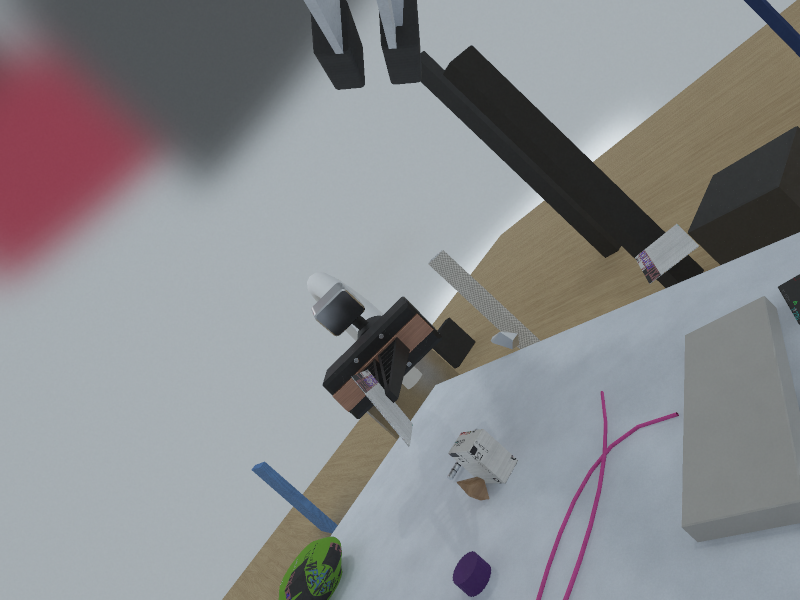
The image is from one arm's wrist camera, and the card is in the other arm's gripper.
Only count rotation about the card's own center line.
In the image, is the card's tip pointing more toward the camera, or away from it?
Toward
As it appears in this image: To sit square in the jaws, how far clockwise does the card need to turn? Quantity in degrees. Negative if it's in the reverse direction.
-3
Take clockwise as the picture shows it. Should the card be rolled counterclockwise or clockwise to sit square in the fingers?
Counterclockwise
